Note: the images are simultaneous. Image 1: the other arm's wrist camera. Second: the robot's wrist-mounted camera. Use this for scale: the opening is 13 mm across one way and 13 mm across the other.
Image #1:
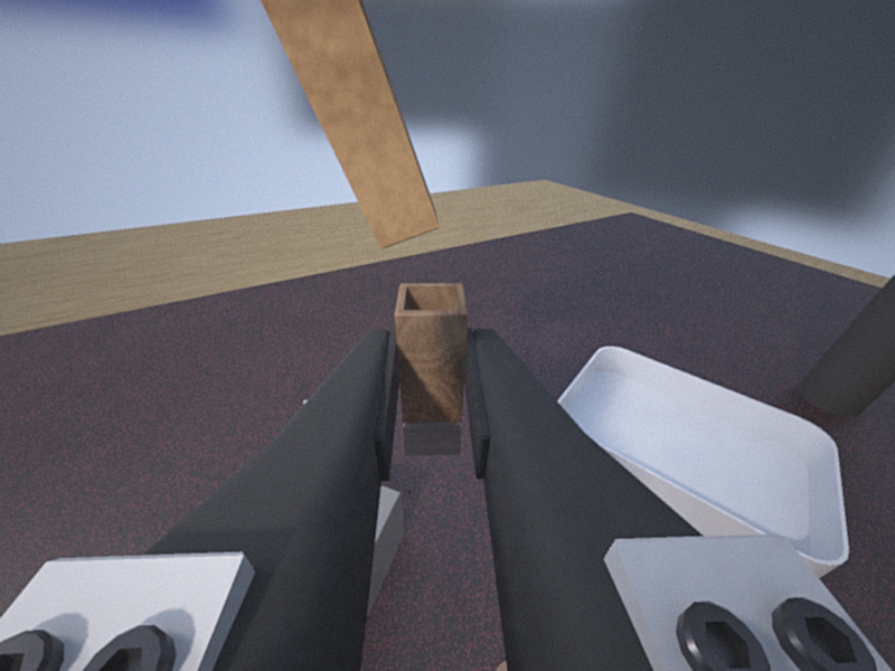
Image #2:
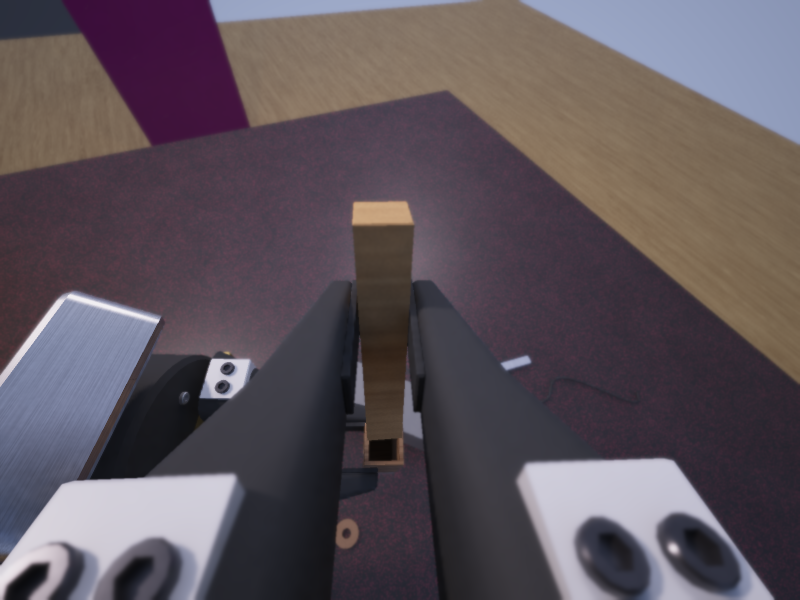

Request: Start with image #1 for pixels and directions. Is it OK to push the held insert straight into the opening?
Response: No. Tilt the held insert's back end 20° right and 4° away from the camera, pivoting on its tip. Turn it 3° clockwise, as seen from its back end. Move the held insert 4.6 mm right and 1.4 mm away from the camera. Then guide it straight in.

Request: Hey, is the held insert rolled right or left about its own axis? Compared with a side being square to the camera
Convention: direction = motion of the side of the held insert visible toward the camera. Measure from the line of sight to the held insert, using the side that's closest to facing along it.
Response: Left

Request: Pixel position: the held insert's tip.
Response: [409, 228]

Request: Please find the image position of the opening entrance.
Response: [431, 297]

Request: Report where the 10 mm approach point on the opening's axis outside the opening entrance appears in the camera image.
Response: [431, 258]

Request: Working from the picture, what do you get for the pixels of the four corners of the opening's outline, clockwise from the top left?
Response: [406, 286], [456, 286], [459, 310], [403, 310]

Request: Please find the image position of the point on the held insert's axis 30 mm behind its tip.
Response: [340, 59]

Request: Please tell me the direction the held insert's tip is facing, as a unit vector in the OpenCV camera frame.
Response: [0.32, 0.74, 0.59]

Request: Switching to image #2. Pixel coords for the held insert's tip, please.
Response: [383, 423]

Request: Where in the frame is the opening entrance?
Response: [384, 443]

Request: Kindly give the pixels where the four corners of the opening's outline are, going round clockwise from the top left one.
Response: [369, 427], [399, 427], [399, 460], [368, 461]

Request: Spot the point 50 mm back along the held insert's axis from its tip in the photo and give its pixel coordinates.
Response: [383, 327]

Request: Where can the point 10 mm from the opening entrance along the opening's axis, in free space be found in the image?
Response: [386, 439]

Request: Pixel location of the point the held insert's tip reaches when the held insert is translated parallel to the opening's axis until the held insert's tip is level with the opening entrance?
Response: [380, 432]

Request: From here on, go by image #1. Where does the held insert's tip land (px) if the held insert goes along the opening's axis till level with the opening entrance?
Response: [412, 300]

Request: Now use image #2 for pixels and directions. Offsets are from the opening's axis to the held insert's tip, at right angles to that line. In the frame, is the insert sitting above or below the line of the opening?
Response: Above

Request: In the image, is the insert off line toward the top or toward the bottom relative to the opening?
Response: Toward the top

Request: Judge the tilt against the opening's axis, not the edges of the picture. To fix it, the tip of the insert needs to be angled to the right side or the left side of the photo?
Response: It needs to be angled to the left side.

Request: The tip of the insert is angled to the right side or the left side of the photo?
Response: It is angled to the right side.
